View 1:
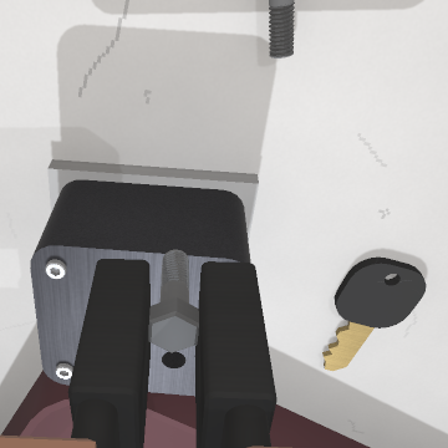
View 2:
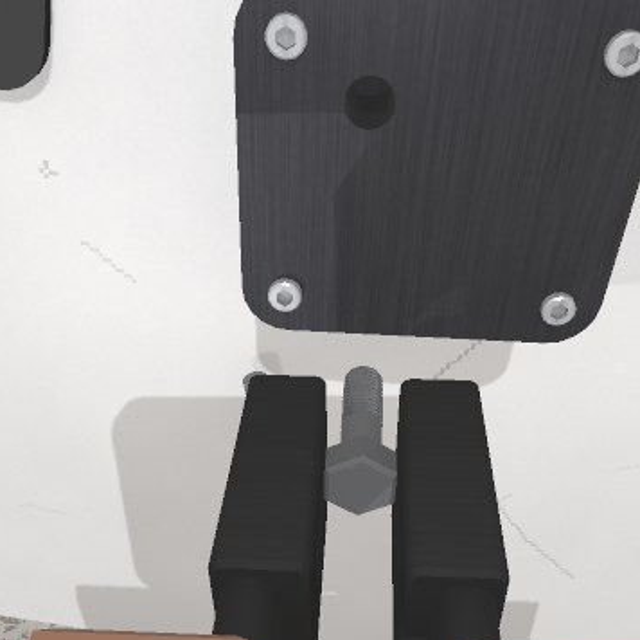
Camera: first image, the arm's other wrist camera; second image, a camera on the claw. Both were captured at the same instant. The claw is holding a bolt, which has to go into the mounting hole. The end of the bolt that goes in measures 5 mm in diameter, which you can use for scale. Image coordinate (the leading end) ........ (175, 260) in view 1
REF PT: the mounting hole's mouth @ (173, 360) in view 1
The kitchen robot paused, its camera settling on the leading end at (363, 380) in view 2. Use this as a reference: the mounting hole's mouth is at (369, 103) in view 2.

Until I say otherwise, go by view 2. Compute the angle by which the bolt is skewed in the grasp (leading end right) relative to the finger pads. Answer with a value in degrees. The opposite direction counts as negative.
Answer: 0
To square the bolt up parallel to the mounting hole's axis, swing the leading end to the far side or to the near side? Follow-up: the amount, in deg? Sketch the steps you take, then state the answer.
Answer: If it were straight, the bolt would be seen about 37° from end-on
It's seen about 36° from end-on
Its tail end leans 37 - 36 = 1° to the near side, so its leading end points to the far side
So: near side, 1 deg
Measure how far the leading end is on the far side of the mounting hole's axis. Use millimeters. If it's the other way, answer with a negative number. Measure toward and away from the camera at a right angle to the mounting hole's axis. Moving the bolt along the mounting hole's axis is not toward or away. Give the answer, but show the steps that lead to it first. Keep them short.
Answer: View 2: leading end at (363, 380), mounting hole at (369, 103)
View 1: leading end at (175, 260), mounting hole at (173, 360)
Let g be the gap along the axis, d the offset away from view 2's camera, and s the offset to the right in view 2
s ≈ -1.2 mm
In view 2 it looks 32.6 mm out along the axis: 0.3 g + 0.95 d + 0.02 s = 32.6
In view 1 it looks -18.3 mm out along the axis: 0.71 g - 0.7 d + 0.04 s = -18.3
Solving: g = 6.2 mm, d = 32.4 mm
So: +32.4
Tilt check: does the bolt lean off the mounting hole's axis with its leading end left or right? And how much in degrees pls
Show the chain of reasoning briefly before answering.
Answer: Leading end at (363, 380)
20 mm back along its center line: (359, 489)
If it were straight, that would be at (363, 491)
The difference has a component of 3.9 px left
At about 9.25 px/mm, that's 3.9 / 9.25 = 0.4 mm
Its tail end leans asin(0.4 / 20) = 1° that way, so its leading end points right
So: right, 1 deg
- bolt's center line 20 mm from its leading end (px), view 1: (173, 334)
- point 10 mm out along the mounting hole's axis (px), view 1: (171, 393)
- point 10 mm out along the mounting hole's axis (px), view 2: (370, 136)
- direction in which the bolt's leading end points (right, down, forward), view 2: [0.06, -0.64, 0.77]
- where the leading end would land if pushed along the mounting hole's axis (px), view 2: (363, 353)
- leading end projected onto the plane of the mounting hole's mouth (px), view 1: (177, 241)
